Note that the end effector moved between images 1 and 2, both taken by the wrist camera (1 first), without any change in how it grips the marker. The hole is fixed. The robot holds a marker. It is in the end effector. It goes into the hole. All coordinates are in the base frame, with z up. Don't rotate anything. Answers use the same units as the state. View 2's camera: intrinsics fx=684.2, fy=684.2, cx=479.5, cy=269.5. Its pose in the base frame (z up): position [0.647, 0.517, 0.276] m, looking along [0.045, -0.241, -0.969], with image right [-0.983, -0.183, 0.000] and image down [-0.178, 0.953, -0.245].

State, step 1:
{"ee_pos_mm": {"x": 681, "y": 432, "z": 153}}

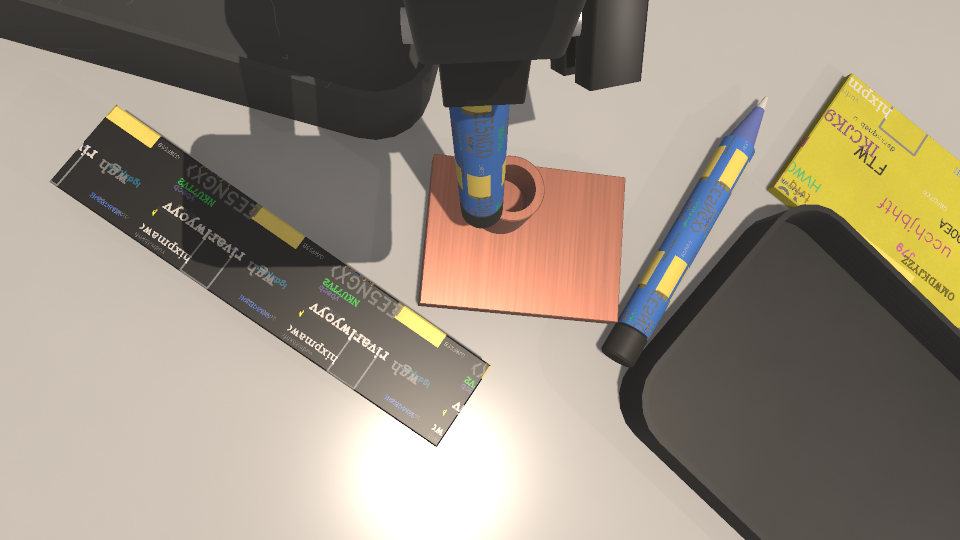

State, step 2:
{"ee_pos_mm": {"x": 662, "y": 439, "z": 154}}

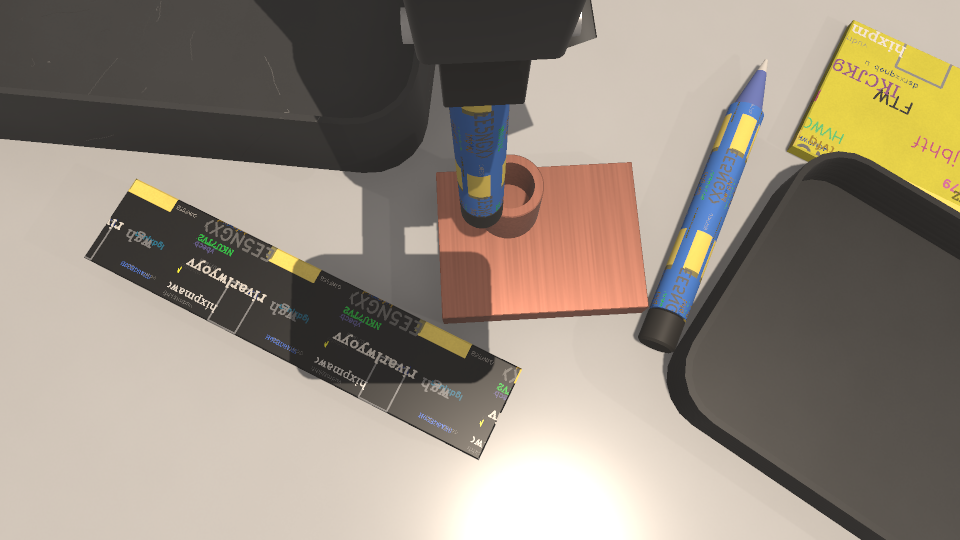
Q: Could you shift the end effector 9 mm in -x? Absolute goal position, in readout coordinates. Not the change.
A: {"x": 653, "y": 439, "z": 154}

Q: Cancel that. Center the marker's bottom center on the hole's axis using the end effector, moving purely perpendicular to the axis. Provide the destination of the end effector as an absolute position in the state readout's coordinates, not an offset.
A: {"x": 654, "y": 426, "z": 154}

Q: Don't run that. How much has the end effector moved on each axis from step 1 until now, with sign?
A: {"x": -19, "y": 7, "z": 1}
